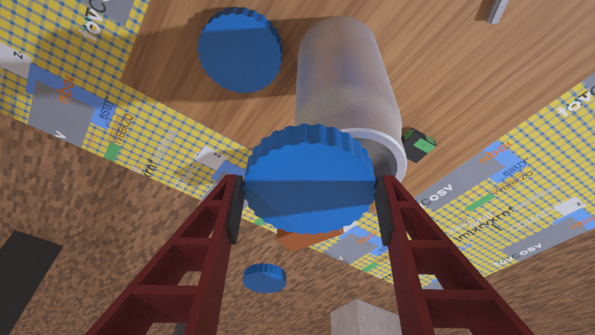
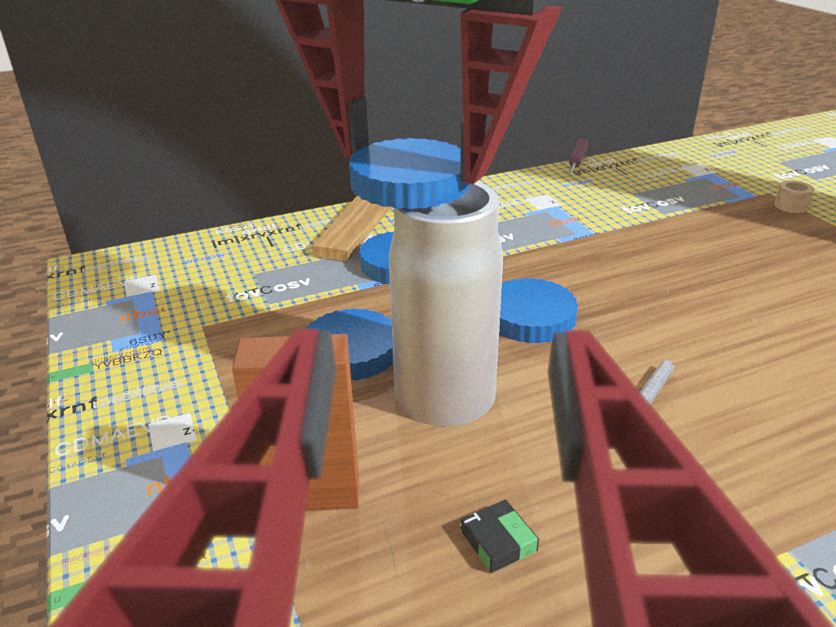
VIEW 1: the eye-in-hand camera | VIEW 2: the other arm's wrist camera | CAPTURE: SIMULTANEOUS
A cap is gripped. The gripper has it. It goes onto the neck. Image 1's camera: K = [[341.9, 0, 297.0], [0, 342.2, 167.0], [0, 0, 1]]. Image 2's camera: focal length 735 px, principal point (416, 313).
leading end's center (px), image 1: (309, 174)
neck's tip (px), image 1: (352, 172)
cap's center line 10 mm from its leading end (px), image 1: (309, 191)
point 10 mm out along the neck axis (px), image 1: (354, 189)
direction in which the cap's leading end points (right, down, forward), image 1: [0.03, -0.68, 0.73]
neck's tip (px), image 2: (446, 197)
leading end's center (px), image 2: (410, 183)
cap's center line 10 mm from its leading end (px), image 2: (410, 162)
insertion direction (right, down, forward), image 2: [0.02, 0.83, 0.56]
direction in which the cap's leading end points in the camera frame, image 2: [0.01, 0.84, 0.55]
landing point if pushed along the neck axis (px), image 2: (410, 188)
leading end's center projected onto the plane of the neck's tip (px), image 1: (309, 171)

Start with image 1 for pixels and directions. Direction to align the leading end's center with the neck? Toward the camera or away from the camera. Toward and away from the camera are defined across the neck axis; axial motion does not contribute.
away

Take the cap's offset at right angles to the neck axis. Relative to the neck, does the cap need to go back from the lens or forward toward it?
Back from the lens, 2 mm.

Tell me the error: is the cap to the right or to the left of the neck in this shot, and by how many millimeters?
To the left, 19 millimeters

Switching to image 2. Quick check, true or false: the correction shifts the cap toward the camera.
True

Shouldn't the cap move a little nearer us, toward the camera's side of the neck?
Yes
